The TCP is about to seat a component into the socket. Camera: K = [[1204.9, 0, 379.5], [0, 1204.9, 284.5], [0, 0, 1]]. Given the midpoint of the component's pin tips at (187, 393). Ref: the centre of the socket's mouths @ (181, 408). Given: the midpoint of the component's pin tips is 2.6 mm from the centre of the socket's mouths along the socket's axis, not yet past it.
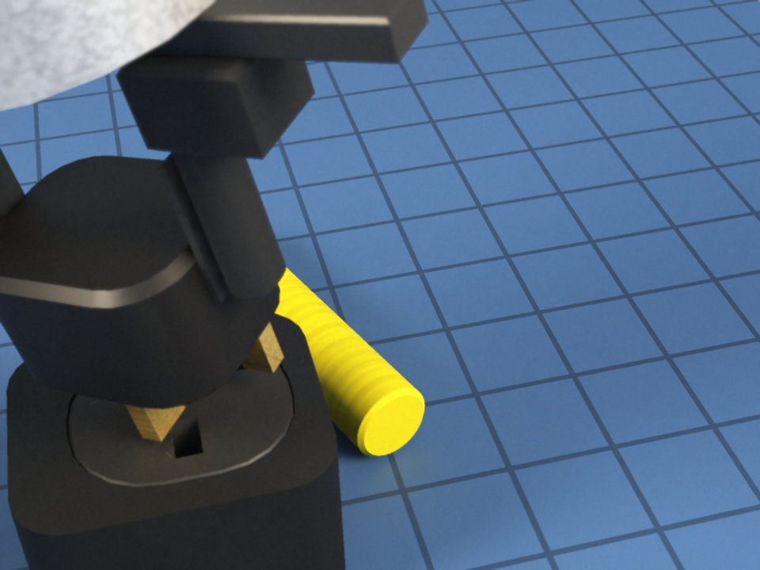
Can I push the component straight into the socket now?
No. Tilt the component's back end 12° right, pivoting on its leading end. Roll it 39° counterclockwise, as seen from its back end. Move the component 1.5 mm left and 0.7 mm to the near side. Then guide it straight in.
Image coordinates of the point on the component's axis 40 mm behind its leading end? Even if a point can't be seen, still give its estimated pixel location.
(102, 218)
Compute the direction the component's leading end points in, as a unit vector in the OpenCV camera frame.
[0.23, 0.74, 0.63]
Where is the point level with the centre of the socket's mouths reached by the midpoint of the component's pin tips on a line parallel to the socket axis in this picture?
(189, 403)
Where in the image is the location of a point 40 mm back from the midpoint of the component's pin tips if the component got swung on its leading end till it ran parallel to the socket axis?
(155, 208)
